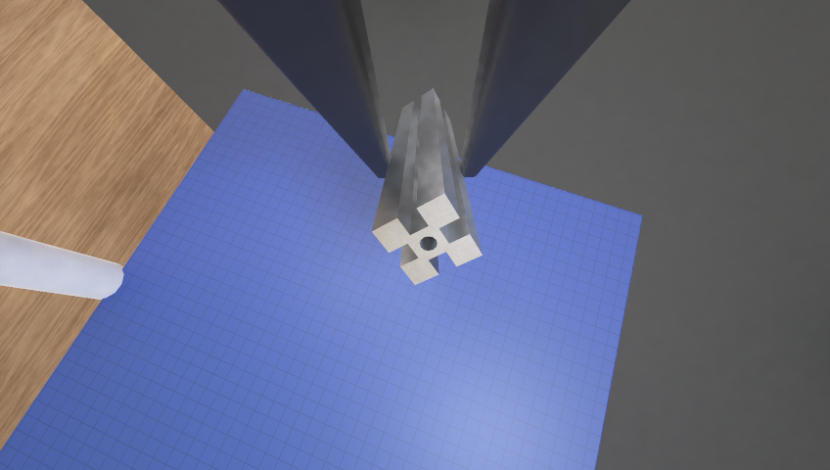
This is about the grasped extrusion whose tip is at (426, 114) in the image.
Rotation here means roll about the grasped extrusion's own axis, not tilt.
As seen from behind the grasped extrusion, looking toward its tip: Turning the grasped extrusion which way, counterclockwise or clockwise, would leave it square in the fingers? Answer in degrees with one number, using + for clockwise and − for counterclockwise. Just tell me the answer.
29.9
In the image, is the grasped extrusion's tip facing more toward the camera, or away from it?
Away
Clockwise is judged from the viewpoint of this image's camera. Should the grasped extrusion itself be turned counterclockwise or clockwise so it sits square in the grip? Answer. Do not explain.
Clockwise
